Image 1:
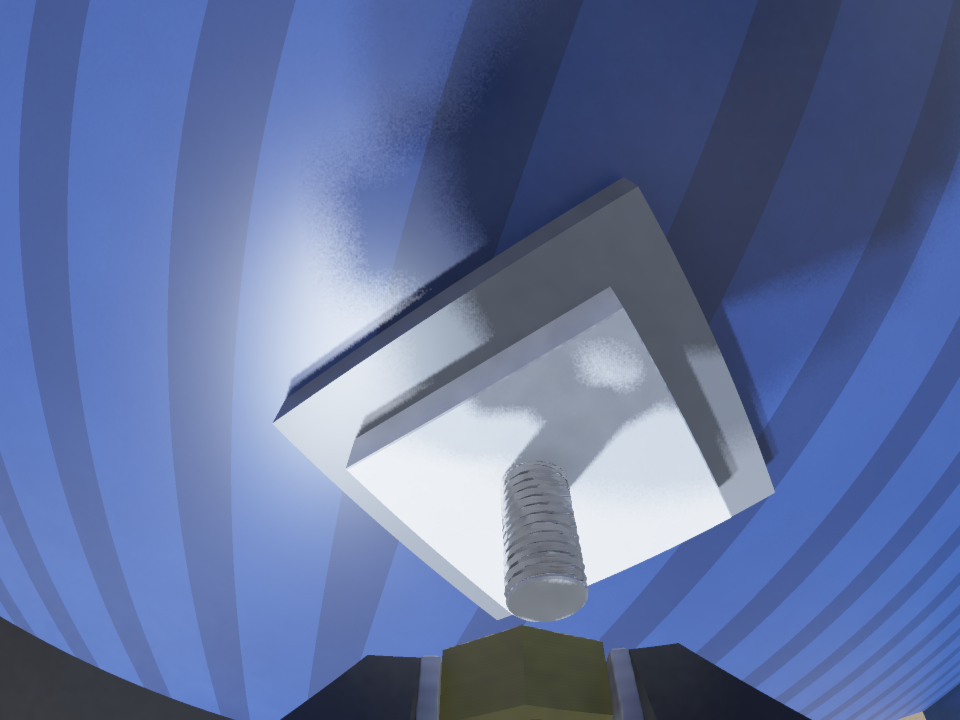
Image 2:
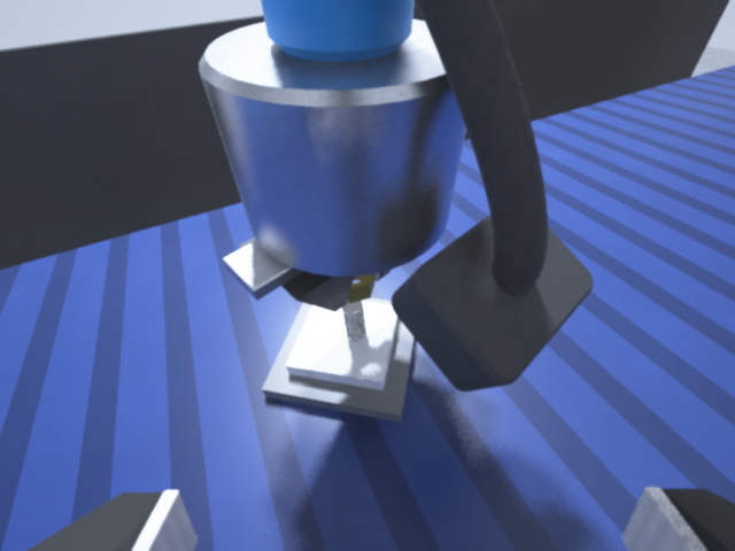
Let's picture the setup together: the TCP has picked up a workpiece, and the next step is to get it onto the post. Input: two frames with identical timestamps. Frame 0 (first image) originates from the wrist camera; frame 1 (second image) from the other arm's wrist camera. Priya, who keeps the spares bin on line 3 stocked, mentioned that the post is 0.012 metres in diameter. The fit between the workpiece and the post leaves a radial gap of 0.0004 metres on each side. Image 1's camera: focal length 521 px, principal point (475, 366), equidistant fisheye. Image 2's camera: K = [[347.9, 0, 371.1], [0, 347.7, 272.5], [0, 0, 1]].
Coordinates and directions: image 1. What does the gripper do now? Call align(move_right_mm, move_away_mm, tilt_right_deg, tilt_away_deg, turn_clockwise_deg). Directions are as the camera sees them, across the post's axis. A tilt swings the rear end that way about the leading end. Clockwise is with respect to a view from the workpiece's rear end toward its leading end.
align(3.9, -0.5, 1, 0, 0)
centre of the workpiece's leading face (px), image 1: (523, 665)
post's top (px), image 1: (547, 601)
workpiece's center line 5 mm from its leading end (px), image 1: (524, 700)
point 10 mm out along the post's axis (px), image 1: (553, 664)
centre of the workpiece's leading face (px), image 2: (354, 288)
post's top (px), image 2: (352, 305)
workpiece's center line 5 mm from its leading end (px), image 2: (354, 281)
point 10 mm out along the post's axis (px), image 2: (350, 293)
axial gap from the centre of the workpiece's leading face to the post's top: 9.6 mm
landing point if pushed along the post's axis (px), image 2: (356, 301)
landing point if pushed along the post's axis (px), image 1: (519, 606)
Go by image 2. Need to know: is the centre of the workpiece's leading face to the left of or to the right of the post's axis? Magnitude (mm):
right, 2.6 mm
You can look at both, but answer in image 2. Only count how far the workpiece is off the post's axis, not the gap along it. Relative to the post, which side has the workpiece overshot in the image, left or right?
Right
